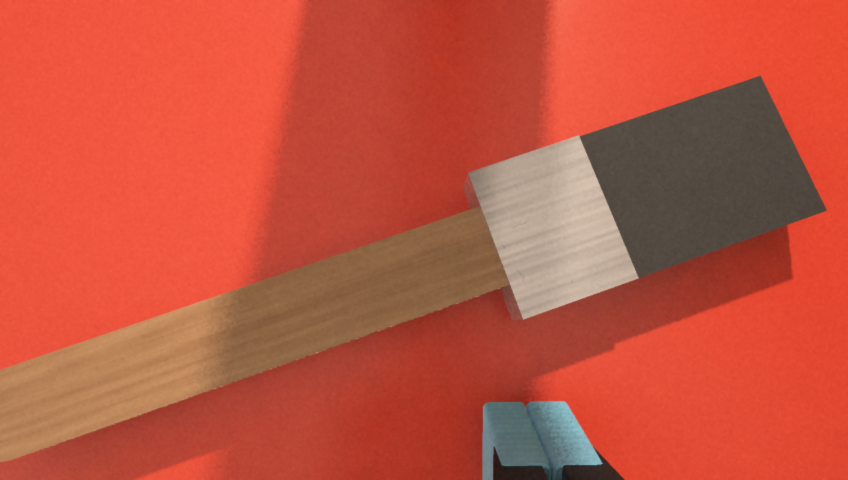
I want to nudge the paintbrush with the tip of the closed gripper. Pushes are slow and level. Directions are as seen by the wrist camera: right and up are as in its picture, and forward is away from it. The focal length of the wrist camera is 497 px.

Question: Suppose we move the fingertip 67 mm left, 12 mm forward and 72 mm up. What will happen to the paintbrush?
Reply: It slides, and turns clockwise by about 35° (seen from above).
